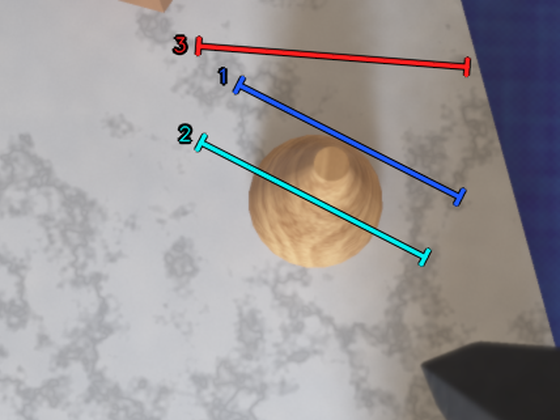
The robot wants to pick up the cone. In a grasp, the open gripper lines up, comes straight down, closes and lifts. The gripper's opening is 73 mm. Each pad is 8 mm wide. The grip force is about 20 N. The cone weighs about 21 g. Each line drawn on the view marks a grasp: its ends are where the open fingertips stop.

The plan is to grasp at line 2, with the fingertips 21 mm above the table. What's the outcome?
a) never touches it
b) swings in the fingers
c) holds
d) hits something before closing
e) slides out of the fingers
c
